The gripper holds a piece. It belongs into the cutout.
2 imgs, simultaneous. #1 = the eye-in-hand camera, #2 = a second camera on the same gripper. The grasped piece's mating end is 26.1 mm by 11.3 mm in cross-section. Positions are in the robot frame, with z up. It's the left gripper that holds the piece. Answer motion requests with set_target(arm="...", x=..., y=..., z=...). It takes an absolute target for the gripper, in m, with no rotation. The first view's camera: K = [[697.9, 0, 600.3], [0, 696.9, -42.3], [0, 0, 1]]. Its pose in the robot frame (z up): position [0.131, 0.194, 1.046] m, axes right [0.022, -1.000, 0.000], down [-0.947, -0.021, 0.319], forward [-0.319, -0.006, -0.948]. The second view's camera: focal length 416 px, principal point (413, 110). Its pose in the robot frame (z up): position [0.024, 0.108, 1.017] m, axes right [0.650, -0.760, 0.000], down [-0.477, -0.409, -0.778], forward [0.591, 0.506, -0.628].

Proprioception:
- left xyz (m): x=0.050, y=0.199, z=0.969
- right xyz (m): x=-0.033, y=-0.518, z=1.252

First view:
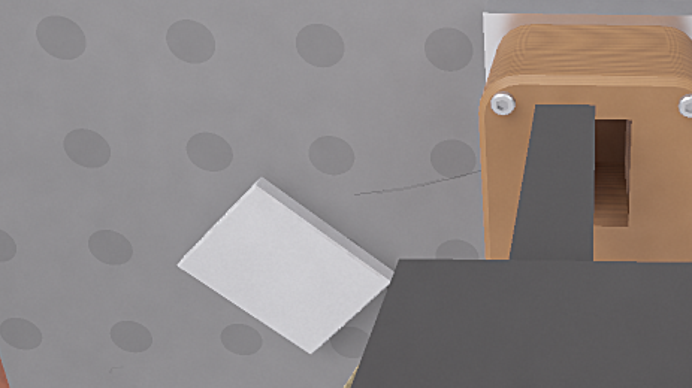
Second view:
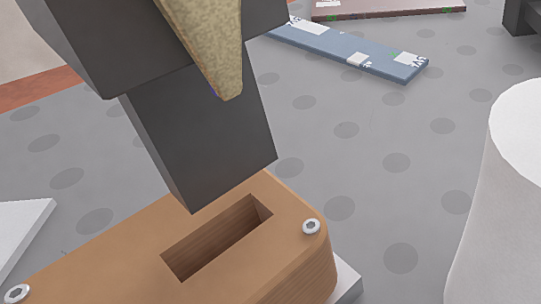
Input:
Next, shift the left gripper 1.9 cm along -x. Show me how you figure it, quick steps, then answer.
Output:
Now at x=0.050, y=0.199, z=0.969
Move by x=-0.019, y=0.000, z=0.000
x: 0.050 - 0.019 = 0.031
y: 0.199 + 0.000 = 0.199
z: 0.969 + 0.000 = 0.969
Answer: set_target(arm="left", x=0.031, y=0.199, z=0.969)
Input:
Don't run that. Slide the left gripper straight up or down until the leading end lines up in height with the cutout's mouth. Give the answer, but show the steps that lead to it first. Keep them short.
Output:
Now at x=0.050, y=0.199, z=0.969
Move by x=0.000, y=0.000, z=-0.009
x: 0.050 + 0.000 = 0.050
y: 0.199 + 0.000 = 0.199
z: 0.969 - 0.009 = 0.960
Answer: set_target(arm="left", x=0.050, y=0.199, z=0.960)
